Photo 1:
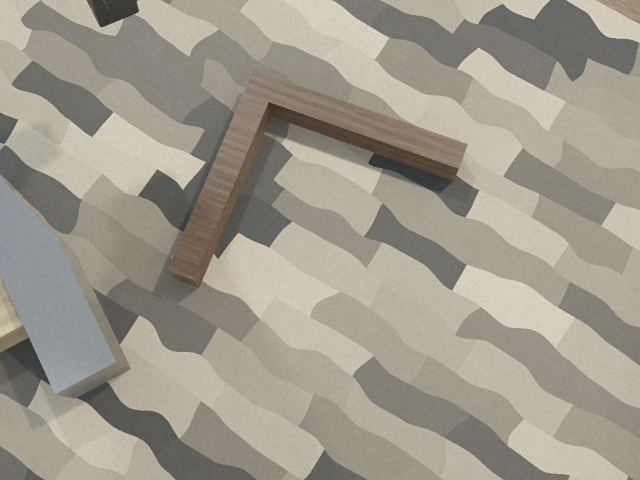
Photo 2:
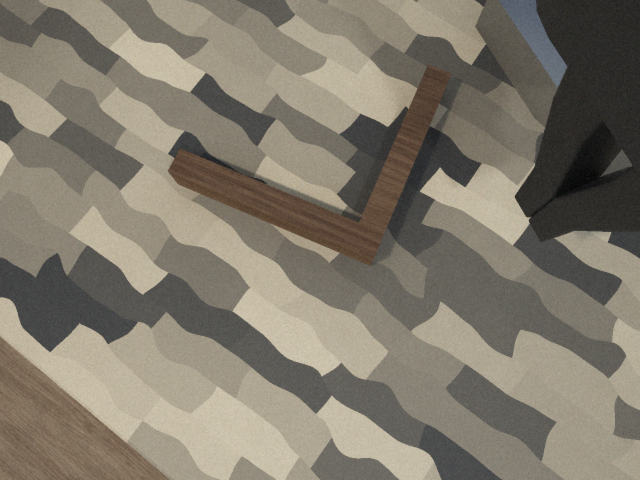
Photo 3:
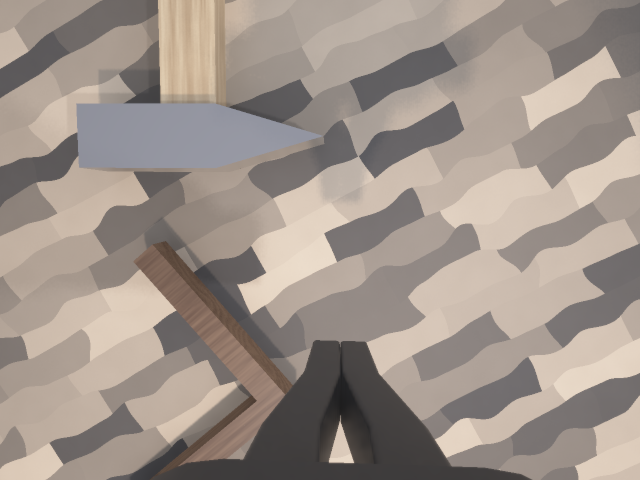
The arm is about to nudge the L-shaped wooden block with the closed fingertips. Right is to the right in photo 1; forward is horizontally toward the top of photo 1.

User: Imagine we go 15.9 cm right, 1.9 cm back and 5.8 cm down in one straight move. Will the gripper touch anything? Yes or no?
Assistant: No
